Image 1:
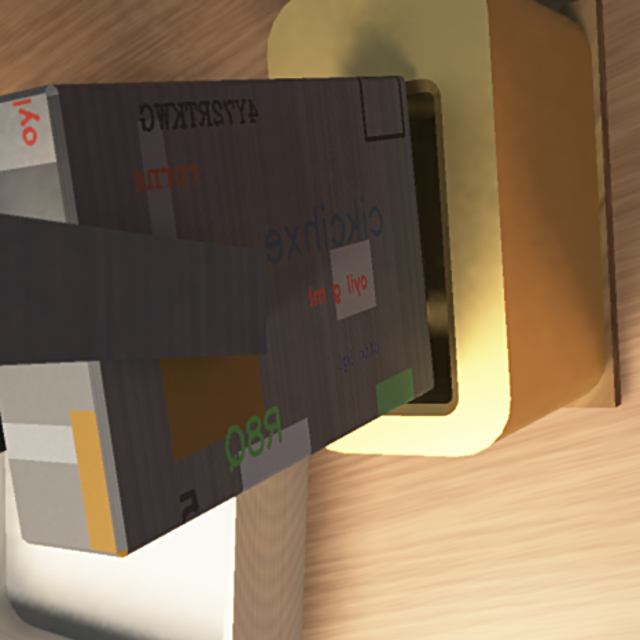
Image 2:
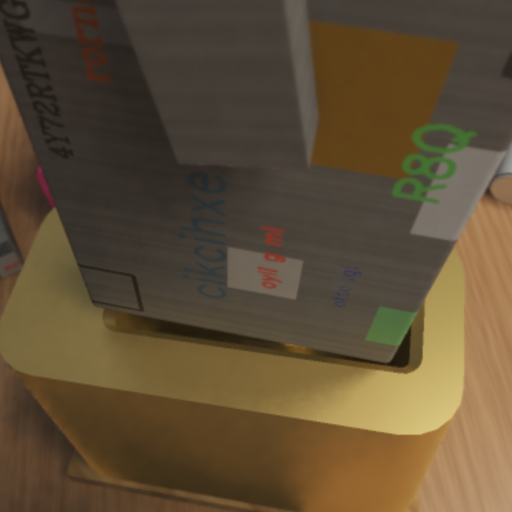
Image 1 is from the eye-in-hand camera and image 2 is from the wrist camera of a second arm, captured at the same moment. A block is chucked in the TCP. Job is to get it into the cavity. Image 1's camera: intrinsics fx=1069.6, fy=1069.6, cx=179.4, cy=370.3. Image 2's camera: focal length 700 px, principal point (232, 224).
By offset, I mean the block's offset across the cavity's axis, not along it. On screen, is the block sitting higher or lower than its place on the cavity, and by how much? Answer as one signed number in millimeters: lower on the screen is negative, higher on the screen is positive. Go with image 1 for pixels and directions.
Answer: +3 mm
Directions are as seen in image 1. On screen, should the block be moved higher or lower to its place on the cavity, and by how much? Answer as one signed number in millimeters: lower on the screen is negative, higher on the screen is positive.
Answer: -3 mm
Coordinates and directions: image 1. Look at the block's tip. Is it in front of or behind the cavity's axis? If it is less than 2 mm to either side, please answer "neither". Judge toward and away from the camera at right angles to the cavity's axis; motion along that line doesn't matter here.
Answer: neither
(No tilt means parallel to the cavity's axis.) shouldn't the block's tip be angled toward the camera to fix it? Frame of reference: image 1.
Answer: no
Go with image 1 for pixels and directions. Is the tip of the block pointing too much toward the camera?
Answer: Yes
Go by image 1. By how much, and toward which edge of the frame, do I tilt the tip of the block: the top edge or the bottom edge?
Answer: 6° toward the bottom edge
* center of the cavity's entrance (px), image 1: (389, 253)
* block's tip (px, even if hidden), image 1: (375, 239)
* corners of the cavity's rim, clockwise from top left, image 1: (332, 106), (429, 89), (448, 405), (353, 405)
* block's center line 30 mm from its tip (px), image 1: (285, 264)
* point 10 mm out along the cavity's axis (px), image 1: (365, 255)
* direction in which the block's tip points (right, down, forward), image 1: [0.61, -0.22, 0.76]
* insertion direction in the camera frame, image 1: [0.58, -0.12, 0.81]
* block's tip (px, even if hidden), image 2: (247, 292)
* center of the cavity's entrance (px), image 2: (263, 297)
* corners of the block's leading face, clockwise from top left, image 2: (122, 231), (393, 280), (385, 360), (97, 304)
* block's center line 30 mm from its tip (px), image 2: (251, 202)
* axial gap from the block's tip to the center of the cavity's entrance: 0.003 m
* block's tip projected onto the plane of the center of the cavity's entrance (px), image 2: (248, 300)
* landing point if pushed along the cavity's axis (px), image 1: (383, 239)
